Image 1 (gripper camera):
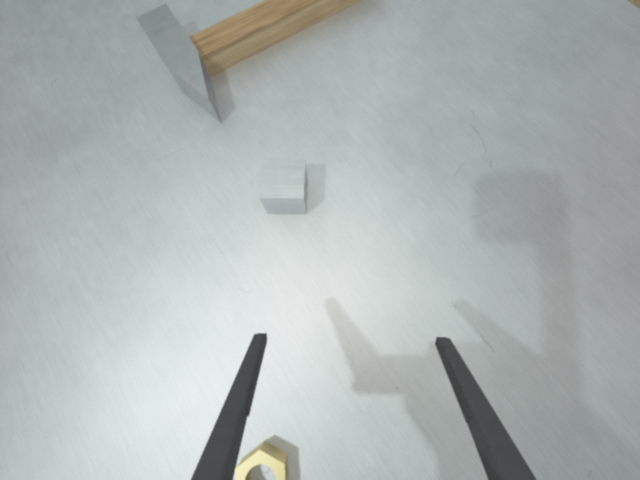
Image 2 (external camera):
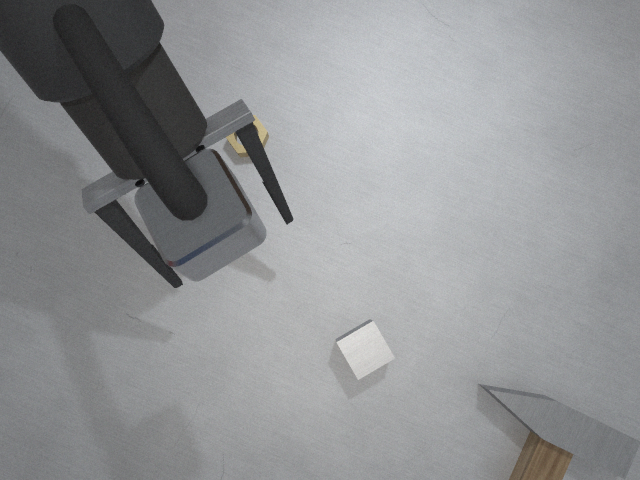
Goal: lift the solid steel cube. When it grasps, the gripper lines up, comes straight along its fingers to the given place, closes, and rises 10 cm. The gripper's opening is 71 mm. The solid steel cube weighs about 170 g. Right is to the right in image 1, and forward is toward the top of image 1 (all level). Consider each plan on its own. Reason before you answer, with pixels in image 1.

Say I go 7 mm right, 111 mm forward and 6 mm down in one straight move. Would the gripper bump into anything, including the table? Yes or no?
Path of the gripper's tip: [350, 338] to [356, 124]
Height above the table: 62 mm to 56 mm
Nothing is in the way.
Answer: No

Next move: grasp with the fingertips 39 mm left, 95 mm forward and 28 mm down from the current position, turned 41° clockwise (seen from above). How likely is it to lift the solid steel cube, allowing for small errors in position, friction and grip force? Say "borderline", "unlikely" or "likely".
Open fingertips: [239, 137] and [321, 206]
Their height above the table: 34 mm
Way in: clear.
Between the pads: nothing. They close 7 mm to the side of it.
Answer: unlikely

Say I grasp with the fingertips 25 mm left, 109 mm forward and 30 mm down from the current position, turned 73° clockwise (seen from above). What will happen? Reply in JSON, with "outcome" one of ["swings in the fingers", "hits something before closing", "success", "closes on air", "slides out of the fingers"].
Open fingertips: [288, 107] and [316, 203]
Their height above the table: 32 mm
Way in: clear.
Between the pads: nothing. They close 4 mm to the side of it.
Answer: {"outcome": "closes on air"}

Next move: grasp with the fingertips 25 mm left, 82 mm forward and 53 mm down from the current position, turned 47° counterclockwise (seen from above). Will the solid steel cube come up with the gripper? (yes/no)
Open fingertips: [265, 244] and [339, 173]
Their height above the table: 9 mm
Way in: clear.
The fingers overlap it by 4 mm from their tips.
They meet a corner or a slope.
That's too steep for friction to hold.
Answer: no

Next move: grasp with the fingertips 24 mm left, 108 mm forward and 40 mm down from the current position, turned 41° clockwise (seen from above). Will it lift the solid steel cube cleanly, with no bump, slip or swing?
Open fingertips: [267, 132] and [345, 195]
Their height above the table: 22 mm
Way in: clear.
The fingers overlap it by 11 mm from their tips.
They meet a corner or a slope.
That's too steep for friction to hold.
Answer: No.

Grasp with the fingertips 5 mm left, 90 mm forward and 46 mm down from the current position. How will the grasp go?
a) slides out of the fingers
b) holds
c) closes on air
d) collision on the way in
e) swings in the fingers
Open fingertips: [279, 190] and [387, 191]
Their height above the table: 16 mm
Way in: a finger hits the solid steel cube at [275, 197].
Answer: d

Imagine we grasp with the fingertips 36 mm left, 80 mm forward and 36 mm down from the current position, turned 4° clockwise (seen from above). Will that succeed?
Open fingertips: [228, 195] and [341, 203]
Their height above the table: 25 mm
Way in: clear.
The fingers overlap it by 2 mm from their tips.
They meet a corner or a slope.
That's too steep for friction to hold.
Answer: No.
